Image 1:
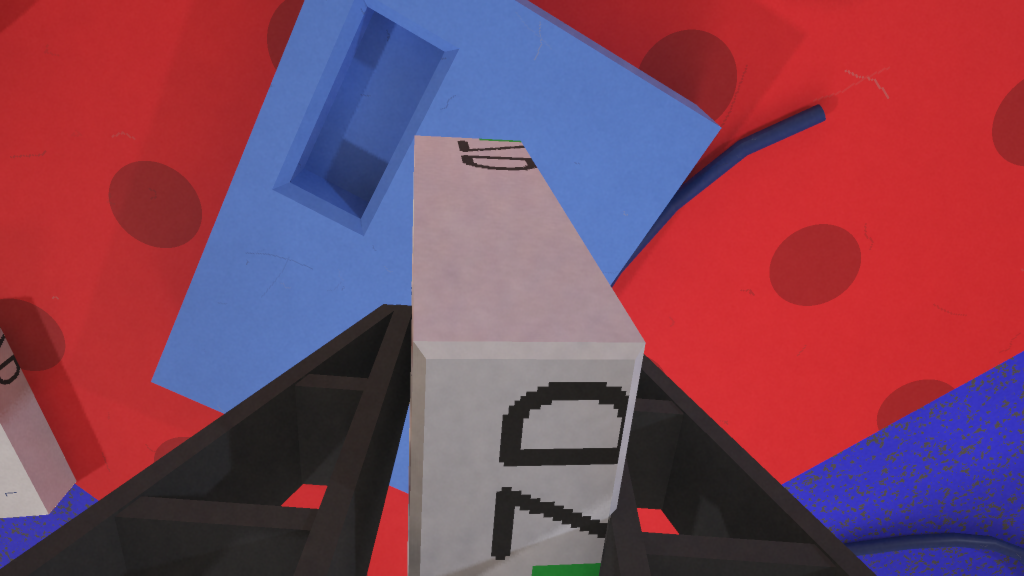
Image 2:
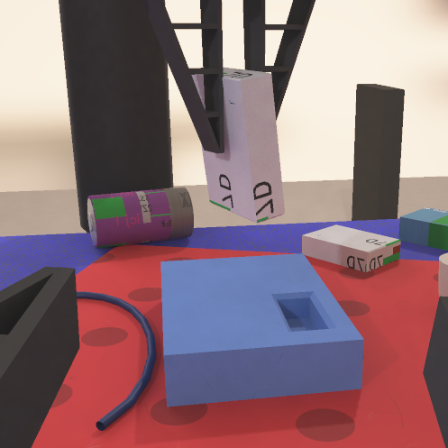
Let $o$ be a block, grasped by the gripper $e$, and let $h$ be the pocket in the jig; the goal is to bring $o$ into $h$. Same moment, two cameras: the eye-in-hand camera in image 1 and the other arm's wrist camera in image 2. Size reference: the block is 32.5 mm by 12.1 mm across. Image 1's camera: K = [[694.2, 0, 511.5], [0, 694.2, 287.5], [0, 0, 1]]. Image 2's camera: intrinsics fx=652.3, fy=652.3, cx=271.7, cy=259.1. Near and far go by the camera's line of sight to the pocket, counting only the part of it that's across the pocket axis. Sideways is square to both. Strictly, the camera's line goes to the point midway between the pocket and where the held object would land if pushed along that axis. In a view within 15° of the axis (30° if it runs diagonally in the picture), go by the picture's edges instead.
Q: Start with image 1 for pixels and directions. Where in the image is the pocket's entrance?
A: (361, 122)
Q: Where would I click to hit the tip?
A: (461, 268)
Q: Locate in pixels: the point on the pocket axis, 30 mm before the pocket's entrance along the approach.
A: (314, 171)
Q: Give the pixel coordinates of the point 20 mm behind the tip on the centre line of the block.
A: (473, 347)
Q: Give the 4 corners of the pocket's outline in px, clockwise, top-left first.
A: (364, 7), (443, 53), (358, 222), (286, 185)
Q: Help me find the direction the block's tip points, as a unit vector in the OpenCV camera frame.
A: [-0.13, -0.41, 0.90]
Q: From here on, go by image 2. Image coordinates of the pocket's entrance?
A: (301, 310)
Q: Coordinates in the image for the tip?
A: (246, 208)
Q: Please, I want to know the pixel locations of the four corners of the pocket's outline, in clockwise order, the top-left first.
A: (276, 295), (309, 293), (330, 326), (292, 329)
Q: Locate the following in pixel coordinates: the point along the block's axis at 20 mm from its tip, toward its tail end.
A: (239, 156)
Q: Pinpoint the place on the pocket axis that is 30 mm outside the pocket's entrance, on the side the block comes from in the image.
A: (302, 238)
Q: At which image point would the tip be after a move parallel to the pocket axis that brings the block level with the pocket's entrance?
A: (248, 317)
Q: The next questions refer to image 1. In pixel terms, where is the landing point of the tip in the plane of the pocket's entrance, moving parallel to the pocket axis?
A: (481, 168)
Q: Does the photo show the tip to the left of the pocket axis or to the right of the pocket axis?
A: right
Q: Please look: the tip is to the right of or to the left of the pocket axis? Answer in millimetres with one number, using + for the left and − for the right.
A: -22.2
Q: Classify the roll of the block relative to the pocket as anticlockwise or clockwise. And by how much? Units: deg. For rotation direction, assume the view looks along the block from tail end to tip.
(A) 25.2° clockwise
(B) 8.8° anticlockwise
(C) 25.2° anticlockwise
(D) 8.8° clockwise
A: C
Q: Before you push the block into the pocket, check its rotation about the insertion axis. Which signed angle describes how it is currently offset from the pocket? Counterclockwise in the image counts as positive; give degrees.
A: +25.2°
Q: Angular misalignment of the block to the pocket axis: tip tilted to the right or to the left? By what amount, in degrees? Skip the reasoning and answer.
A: left, 6.4°
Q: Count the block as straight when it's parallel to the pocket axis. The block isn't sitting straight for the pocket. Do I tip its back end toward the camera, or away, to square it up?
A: Away
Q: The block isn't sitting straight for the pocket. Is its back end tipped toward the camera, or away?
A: Toward
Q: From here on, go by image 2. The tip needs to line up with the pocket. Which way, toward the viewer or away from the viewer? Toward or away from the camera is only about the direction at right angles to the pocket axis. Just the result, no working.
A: away
